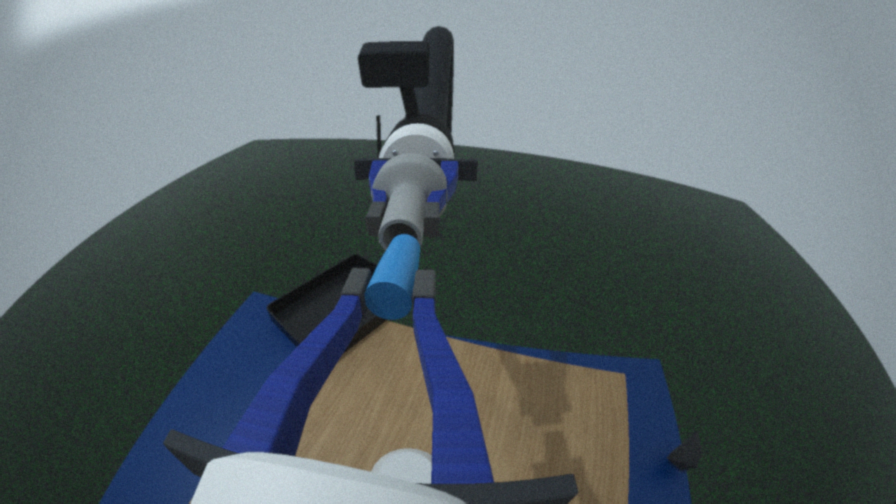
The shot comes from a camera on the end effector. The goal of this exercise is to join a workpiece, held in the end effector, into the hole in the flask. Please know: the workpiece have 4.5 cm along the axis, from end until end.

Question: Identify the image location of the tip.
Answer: (405, 247)
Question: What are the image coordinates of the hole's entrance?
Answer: (400, 238)
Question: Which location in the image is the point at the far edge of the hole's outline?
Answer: (397, 252)
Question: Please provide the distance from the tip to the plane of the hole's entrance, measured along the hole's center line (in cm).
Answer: 0.8 cm
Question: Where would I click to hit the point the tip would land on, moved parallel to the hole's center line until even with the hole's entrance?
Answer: (406, 240)
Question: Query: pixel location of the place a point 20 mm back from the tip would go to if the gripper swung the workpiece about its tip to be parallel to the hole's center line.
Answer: (401, 270)
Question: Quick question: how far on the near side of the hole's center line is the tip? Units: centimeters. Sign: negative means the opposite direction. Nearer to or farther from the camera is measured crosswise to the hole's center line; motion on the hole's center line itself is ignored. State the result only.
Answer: 0.0
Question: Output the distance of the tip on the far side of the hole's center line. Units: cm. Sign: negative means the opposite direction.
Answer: 0.0
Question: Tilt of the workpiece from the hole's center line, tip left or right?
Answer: right
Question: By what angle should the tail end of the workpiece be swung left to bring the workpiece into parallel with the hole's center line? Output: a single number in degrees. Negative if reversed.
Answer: -4.5
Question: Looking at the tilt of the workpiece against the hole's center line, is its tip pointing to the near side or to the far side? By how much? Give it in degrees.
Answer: far side, 2.9 deg
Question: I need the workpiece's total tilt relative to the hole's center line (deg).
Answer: 5.4 deg
